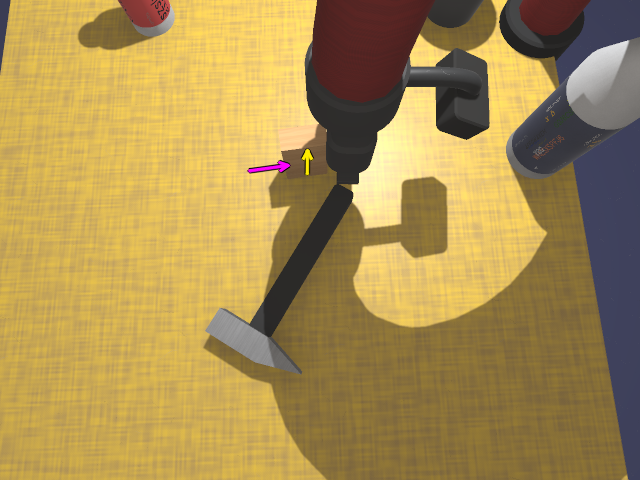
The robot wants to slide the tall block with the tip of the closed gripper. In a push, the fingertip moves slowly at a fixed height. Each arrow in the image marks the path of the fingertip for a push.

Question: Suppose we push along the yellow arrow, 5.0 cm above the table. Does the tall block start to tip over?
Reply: Yes
